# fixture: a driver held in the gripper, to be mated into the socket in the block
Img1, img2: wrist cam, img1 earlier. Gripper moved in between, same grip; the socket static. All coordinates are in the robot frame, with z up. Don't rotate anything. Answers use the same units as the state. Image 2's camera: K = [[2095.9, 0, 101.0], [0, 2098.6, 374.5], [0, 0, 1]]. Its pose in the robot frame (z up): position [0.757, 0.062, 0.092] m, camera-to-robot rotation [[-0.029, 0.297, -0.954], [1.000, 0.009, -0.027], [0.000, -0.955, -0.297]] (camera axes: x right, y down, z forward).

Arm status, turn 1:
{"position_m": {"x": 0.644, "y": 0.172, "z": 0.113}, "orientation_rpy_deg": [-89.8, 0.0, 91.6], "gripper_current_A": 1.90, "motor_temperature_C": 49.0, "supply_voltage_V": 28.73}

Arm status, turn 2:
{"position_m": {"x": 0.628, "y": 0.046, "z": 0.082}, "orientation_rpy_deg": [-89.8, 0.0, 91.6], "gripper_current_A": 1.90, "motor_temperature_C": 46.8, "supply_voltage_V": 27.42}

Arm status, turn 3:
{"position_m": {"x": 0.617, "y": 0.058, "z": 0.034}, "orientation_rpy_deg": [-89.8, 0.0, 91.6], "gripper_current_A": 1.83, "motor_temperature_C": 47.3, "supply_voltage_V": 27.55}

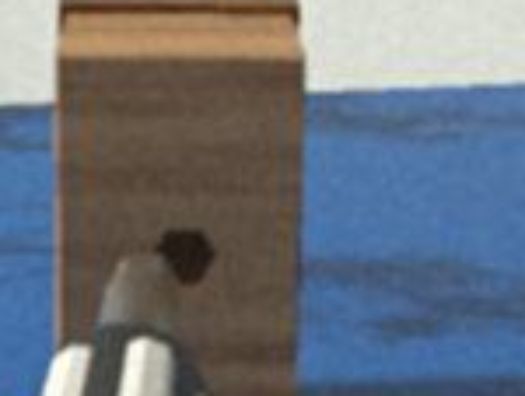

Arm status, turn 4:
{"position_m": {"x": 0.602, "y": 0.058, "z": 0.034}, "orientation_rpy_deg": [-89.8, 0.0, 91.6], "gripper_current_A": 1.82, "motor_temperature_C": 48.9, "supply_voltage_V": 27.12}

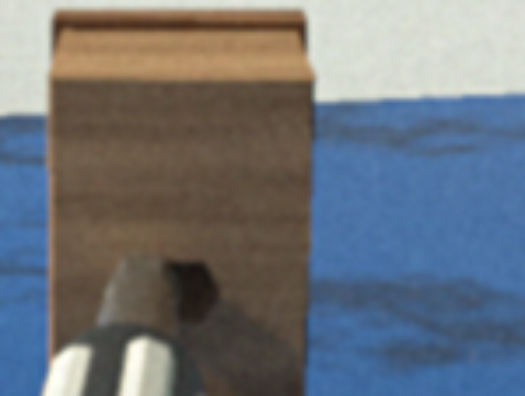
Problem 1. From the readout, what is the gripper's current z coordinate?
0.034 m

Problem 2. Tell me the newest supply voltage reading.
27.12 V

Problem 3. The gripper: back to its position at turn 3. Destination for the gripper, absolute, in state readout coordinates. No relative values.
{"x": 0.617, "y": 0.058, "z": 0.034}
